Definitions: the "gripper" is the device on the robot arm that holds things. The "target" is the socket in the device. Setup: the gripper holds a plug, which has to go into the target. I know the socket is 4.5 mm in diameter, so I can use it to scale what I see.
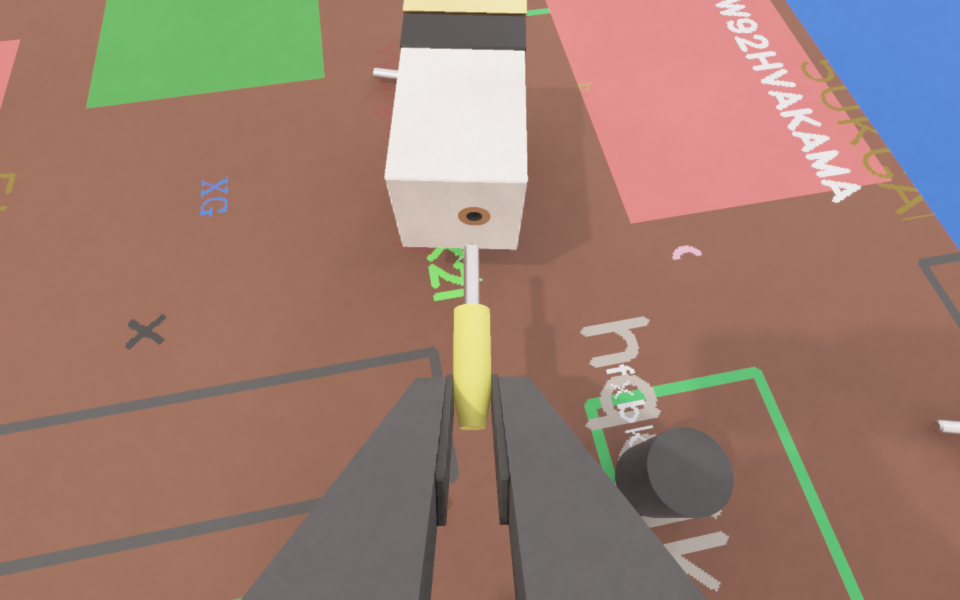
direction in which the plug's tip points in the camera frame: [-0.01, -0.92, 0.40]
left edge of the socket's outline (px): (465, 216)
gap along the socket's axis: 11 mm
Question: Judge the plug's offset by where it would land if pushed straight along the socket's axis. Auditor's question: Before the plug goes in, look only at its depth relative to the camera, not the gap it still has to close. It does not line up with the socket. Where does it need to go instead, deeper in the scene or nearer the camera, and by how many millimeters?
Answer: Deeper in the scene, 3 mm
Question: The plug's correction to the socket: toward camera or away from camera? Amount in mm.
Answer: Away from camera, 3 mm.
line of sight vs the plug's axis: 60.2°
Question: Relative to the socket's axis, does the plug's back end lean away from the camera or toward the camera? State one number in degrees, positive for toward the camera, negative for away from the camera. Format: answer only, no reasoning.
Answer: -1.0
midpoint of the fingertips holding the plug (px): (472, 391)
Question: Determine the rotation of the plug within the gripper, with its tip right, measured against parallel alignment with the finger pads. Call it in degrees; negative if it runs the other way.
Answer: 0.0
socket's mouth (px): (474, 216)
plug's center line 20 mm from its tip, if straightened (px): (468, 317)
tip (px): (471, 246)
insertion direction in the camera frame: [0.02, -0.91, 0.41]
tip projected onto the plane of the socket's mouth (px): (472, 210)
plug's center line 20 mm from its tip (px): (471, 318)
